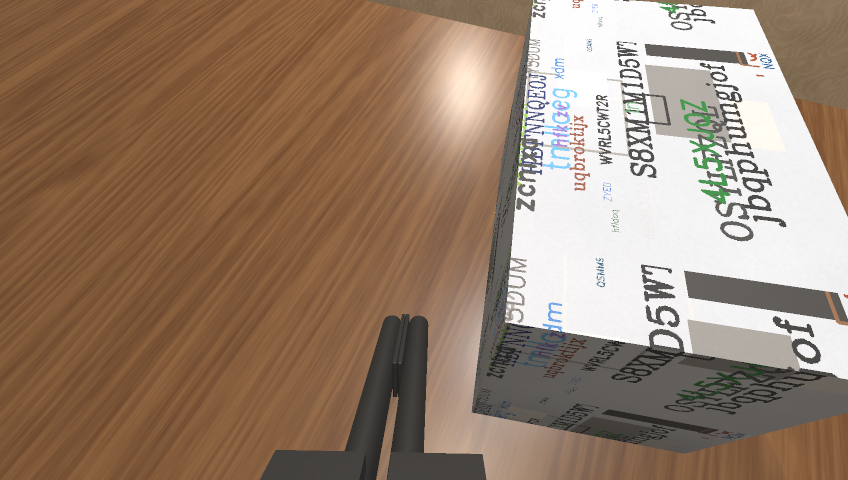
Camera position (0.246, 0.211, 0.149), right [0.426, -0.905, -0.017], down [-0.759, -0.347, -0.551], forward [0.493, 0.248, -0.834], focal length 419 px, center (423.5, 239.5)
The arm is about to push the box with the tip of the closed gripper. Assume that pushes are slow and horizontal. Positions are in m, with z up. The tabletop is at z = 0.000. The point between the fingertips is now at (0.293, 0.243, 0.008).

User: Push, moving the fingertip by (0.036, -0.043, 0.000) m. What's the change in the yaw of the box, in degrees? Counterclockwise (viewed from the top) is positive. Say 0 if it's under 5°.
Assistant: 17

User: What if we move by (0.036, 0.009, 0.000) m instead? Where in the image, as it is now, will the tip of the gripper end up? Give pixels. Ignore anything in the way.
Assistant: (426, 242)
